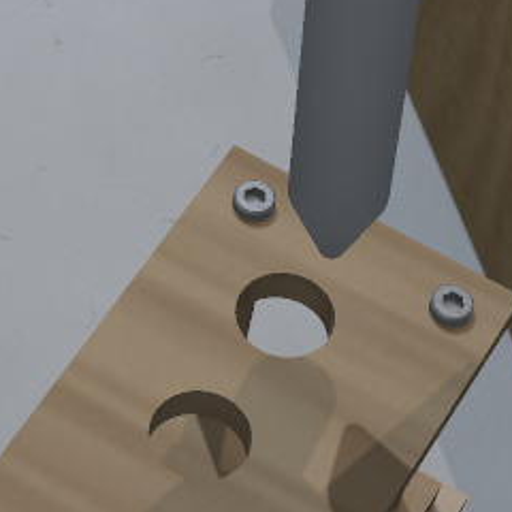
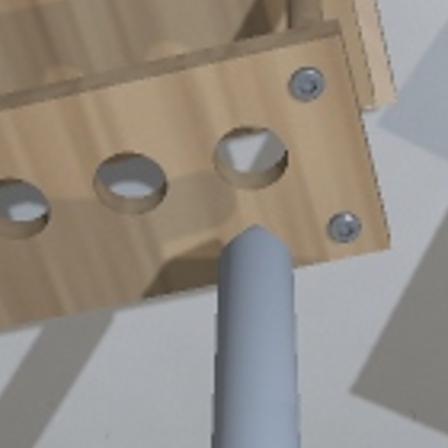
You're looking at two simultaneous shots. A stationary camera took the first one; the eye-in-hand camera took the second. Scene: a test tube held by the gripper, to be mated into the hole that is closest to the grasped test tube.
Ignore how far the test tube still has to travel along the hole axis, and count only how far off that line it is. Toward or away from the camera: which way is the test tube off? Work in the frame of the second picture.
Away from the camera

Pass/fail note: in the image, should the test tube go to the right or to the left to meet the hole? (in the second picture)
To the left

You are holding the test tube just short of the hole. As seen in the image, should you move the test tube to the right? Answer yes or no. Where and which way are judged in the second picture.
No

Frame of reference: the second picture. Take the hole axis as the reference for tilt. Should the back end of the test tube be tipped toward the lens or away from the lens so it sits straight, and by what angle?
Away from the lens, 6.3°

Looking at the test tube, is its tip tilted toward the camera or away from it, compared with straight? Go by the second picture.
away

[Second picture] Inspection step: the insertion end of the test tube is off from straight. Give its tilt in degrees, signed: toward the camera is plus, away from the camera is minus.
-6.3°
